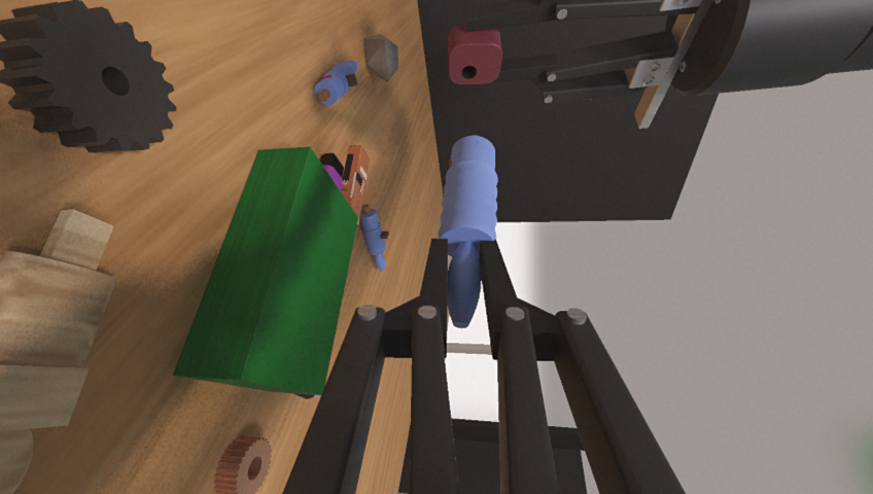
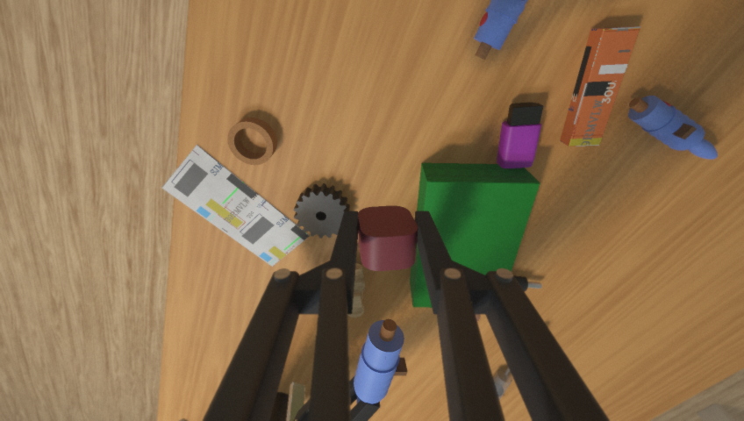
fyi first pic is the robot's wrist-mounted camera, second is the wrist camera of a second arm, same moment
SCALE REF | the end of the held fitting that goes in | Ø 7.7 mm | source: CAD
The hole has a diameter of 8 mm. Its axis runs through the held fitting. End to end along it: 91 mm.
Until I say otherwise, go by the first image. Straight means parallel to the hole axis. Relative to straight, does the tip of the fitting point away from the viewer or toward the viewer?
away
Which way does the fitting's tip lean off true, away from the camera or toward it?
Away
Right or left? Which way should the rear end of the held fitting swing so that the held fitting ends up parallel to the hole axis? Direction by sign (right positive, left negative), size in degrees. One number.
5
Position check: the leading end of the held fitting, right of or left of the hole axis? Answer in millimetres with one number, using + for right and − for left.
0
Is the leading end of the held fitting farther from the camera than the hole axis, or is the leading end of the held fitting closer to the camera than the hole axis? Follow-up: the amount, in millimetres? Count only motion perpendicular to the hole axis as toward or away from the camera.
closer, 1 mm
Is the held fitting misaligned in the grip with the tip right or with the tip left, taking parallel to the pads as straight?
right
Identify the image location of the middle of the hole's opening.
(469, 72)
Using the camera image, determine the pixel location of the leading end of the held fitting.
(474, 141)
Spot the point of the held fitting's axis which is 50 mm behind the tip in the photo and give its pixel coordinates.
(468, 224)
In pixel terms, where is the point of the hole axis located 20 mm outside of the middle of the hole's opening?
(471, 99)
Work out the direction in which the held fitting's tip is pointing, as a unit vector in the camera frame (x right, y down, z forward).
[0.11, -0.81, 0.58]
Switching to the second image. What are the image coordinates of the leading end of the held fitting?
(389, 324)
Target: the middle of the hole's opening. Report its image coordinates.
(393, 247)
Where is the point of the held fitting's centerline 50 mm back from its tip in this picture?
(373, 378)
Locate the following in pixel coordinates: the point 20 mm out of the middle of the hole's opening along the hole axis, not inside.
(392, 283)
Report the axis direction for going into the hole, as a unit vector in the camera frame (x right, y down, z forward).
[0.00, -0.90, -0.44]
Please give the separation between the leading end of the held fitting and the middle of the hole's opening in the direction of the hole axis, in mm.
48 mm
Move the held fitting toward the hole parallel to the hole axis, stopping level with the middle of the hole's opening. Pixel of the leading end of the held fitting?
(392, 247)
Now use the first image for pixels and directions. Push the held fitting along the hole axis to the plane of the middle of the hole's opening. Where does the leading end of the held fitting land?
(468, 71)
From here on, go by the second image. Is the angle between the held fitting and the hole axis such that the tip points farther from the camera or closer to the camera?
closer
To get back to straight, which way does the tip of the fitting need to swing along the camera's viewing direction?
Away from the camera
